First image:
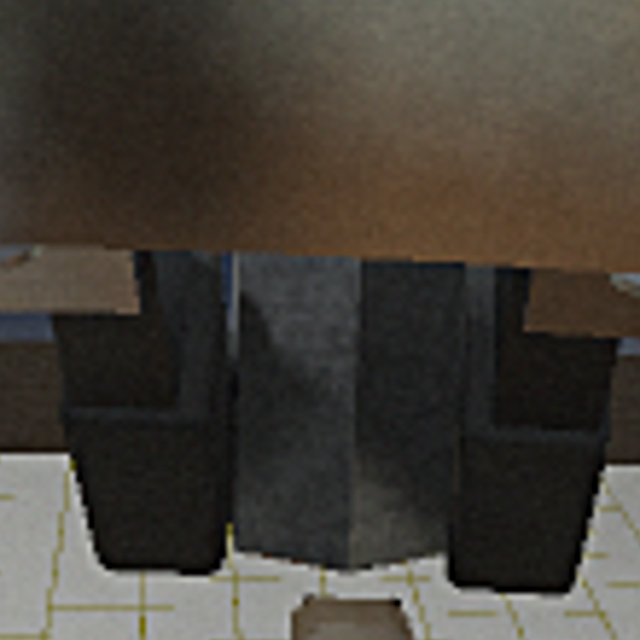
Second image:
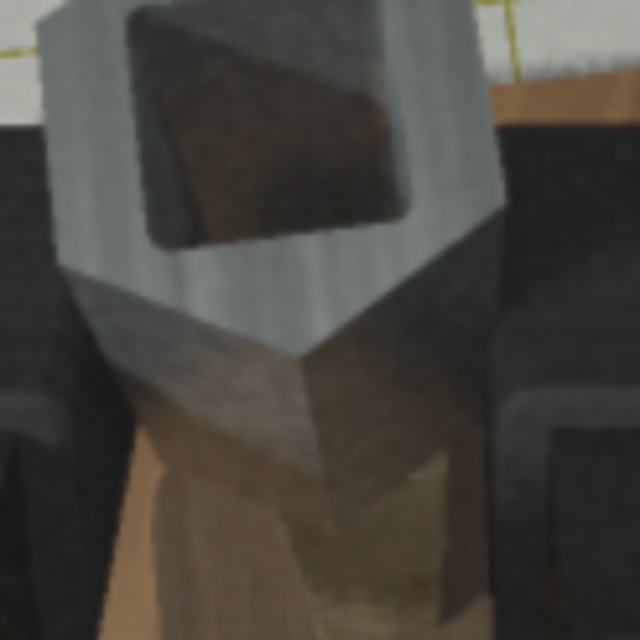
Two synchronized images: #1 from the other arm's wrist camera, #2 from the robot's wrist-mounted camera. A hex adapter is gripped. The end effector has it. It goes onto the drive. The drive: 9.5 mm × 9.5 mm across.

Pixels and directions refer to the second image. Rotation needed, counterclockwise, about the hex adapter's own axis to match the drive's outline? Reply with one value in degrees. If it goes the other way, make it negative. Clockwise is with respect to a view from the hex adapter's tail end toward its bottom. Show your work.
Across its bottom, its midline runs from [151, 374] to [471, 330]
Matched to the drive, that would run from [151, 371] to [471, 333]
So it's rolled about 1° counterclockwise
Answer: -1
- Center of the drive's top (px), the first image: [355, 610]
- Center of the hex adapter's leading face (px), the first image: [336, 534]
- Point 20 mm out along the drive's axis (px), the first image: [365, 364]
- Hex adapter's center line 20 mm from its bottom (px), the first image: [345, 285]
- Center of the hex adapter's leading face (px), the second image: [311, 352]
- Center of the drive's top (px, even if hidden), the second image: [349, 391]
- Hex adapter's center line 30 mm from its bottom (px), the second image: [275, 154]
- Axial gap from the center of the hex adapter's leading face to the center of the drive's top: 6.0 mm
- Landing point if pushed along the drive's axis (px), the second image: [317, 381]
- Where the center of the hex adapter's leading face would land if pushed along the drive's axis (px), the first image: [333, 607]

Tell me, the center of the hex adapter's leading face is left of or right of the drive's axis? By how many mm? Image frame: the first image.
Left, 1.8 mm

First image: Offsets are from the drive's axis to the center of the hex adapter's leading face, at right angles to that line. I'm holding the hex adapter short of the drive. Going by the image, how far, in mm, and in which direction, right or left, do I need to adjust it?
1.8 mm, right
